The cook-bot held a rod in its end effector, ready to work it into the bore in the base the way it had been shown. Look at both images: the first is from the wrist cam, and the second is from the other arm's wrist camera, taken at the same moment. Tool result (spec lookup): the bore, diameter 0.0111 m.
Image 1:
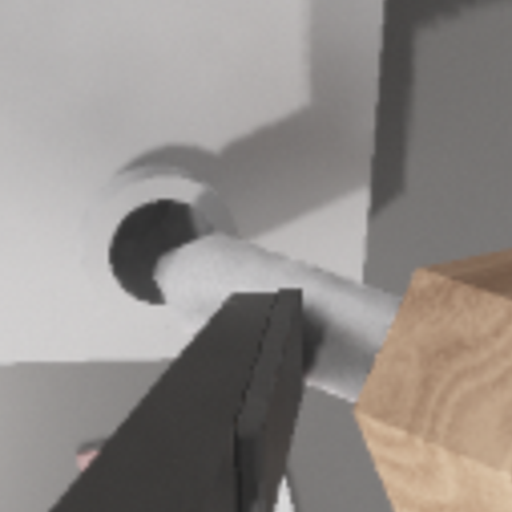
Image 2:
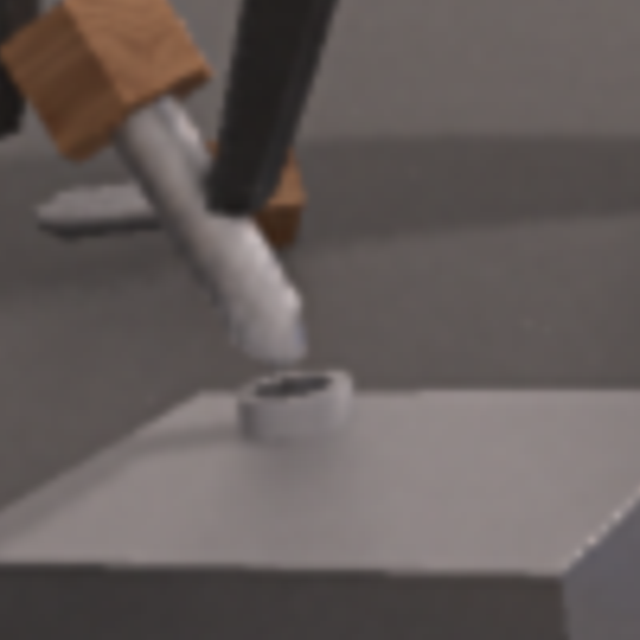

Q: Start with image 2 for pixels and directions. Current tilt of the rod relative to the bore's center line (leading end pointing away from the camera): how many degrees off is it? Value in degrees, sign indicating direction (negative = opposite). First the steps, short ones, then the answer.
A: If it were straight, the rod would be seen about 76° from end-on
It's seen about 91° from end-on
Its rear end leans 91 - 76 = 15° away from the camera, so its leading end points toward the camera
Answer: -15
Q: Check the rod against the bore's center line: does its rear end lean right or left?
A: Left
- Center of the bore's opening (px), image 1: (163, 252)
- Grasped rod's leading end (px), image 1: (170, 269)
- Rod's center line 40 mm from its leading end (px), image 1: (460, 381)
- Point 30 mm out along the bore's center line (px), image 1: (228, 348)
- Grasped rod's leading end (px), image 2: (292, 363)
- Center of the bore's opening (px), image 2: (292, 387)
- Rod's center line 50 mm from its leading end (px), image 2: (100, 52)
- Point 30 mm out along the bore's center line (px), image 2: (263, 167)
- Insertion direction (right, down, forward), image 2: [0.13, 0.99, 0.04]
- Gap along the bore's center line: 3.0 mm
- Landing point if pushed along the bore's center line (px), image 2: (295, 385)
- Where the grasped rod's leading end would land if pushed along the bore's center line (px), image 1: (164, 261)
